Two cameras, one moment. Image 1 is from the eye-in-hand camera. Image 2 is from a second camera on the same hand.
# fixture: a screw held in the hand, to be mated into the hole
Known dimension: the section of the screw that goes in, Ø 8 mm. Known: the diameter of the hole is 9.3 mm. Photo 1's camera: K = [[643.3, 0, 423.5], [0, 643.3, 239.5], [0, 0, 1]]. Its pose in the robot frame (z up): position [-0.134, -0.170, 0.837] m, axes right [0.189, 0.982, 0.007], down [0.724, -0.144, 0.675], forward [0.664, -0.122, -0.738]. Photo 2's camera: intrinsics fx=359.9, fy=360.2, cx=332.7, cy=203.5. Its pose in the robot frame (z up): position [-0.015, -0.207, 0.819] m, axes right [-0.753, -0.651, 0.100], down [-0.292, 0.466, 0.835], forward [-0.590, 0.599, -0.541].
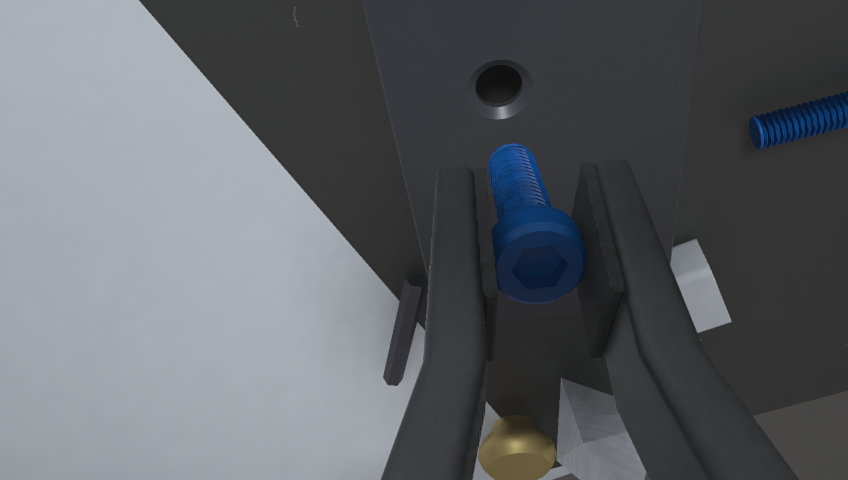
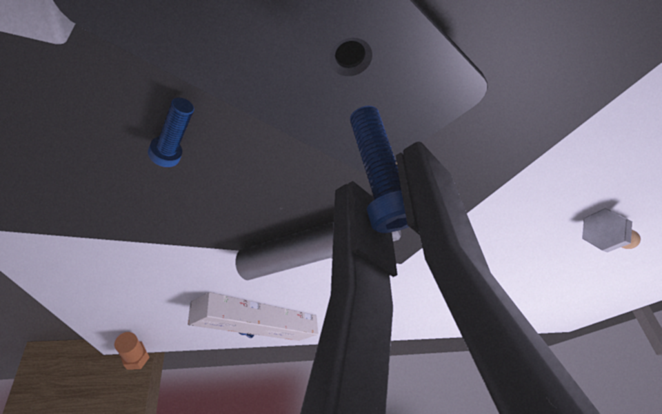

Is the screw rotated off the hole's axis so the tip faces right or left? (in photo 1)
Left

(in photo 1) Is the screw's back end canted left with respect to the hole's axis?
No

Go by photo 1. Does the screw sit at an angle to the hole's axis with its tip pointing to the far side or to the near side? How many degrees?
Far side, 11 degrees
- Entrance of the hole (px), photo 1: (499, 90)
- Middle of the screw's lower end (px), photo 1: (511, 164)
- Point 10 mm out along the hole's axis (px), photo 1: (504, 118)
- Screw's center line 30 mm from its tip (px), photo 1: (538, 263)
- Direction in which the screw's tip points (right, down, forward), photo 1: [0.00, -0.52, 0.86]
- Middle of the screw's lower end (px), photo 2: (363, 115)
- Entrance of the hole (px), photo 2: (350, 58)
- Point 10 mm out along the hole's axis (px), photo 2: (355, 79)
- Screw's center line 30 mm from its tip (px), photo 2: (398, 219)
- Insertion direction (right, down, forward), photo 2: [-0.10, -0.84, 0.54]
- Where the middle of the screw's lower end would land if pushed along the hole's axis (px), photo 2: (351, 57)
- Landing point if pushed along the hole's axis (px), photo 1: (497, 90)
